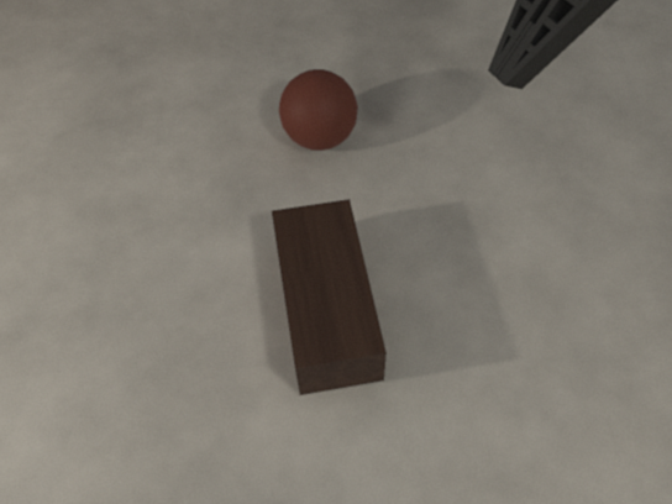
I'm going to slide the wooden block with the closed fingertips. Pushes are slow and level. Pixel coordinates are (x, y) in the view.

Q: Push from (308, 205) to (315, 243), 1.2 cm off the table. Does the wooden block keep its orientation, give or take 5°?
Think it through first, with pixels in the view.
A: In the view, it goes mostly down.
The center of mass is at (325, 292). Projected to the push's height, it's at (326, 298).
The push's line passes through the center of mass.
Pushing down, through the center of mass, slides it with almost no turn.
Answer: Yes.
